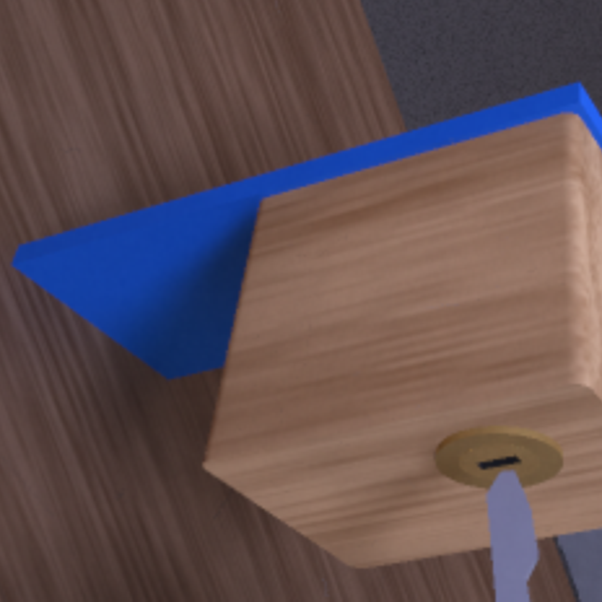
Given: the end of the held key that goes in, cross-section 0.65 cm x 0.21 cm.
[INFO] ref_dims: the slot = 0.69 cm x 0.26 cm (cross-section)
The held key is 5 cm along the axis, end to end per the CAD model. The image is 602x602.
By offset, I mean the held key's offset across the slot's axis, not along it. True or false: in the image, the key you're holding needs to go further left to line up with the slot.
True
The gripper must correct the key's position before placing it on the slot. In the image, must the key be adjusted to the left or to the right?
To the left
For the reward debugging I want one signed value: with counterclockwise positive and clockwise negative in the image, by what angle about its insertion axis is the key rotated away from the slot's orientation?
-23.5°
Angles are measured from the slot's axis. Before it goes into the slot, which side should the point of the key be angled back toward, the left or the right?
It should be angled back toward the right.
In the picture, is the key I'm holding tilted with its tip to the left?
Yes
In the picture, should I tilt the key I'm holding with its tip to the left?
No
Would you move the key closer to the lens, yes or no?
No
